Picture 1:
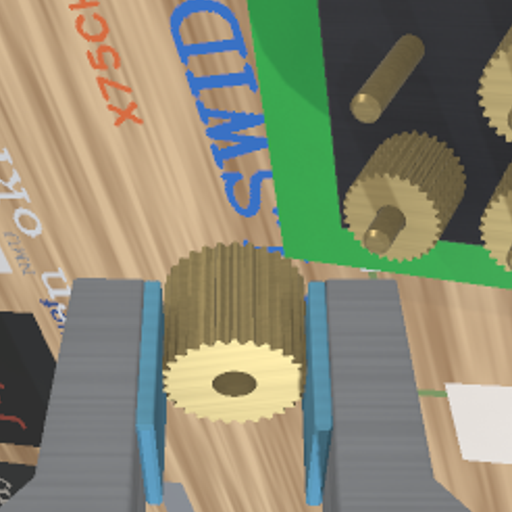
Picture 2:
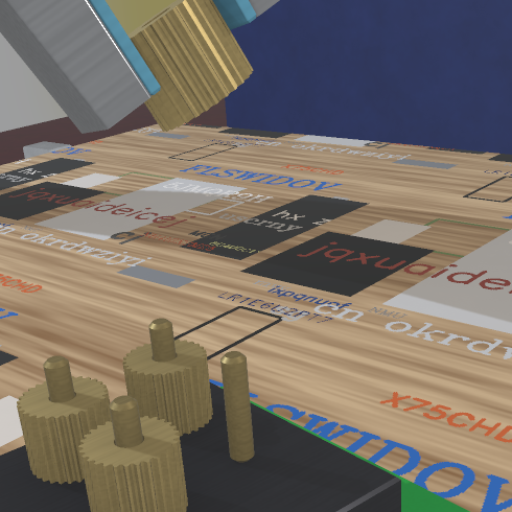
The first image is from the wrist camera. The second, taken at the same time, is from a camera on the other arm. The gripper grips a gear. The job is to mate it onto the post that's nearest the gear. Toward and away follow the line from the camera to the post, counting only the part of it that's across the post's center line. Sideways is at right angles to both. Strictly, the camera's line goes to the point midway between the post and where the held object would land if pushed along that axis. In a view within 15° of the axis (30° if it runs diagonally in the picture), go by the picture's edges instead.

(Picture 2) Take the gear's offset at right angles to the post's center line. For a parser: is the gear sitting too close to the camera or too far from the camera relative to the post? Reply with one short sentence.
It is too far from the camera.

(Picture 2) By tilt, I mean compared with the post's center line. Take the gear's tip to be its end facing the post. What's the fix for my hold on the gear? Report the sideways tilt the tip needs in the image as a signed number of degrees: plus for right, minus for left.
-28°

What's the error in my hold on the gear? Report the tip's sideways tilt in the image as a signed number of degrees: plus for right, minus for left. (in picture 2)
28°

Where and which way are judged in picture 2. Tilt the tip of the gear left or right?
Left
